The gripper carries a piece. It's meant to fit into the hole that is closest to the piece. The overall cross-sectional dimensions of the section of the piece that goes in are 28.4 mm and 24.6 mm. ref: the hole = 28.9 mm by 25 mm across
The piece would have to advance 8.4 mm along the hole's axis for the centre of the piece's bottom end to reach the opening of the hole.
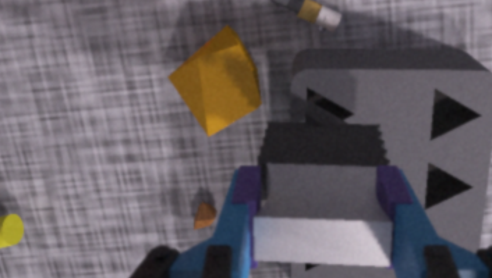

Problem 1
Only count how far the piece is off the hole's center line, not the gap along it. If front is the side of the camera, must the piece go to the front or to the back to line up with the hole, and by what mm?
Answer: To the front, 3.3 mm.

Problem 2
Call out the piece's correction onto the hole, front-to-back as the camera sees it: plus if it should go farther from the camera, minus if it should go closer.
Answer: -3.3 mm

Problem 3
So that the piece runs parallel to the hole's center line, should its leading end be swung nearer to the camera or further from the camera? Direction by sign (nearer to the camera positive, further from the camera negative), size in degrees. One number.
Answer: 0

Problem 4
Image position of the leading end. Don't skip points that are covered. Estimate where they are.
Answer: [323, 126]

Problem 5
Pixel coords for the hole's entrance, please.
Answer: [322, 113]

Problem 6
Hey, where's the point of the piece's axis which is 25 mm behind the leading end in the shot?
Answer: [322, 148]

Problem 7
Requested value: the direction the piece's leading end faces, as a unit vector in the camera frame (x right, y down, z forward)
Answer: [0.06, -0.28, 0.96]

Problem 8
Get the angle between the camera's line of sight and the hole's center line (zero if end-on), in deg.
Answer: 22°

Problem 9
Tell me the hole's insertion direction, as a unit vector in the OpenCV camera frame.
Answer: [0.03, -0.27, 0.96]

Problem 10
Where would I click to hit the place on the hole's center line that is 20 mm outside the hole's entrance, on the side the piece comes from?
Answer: [323, 129]

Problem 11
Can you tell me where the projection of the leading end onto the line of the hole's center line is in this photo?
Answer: [323, 120]

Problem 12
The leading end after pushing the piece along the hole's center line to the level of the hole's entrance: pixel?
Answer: [322, 119]
